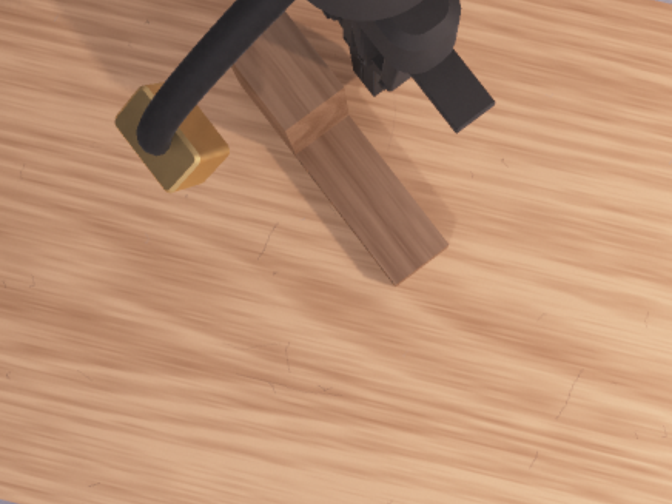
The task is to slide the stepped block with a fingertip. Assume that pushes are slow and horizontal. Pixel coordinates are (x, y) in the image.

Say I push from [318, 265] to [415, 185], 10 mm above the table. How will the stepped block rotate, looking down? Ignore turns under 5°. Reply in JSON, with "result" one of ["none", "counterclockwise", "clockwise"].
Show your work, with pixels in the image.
In the image, it goes mostly right.
The center of mass is at [310, 116]. Projected to the push's height, it's at [313, 123].
The push's line passes below the center of mass.
Pushing right, below the center of mass, turns it counterclockwise.
Answer: {"result": "counterclockwise"}
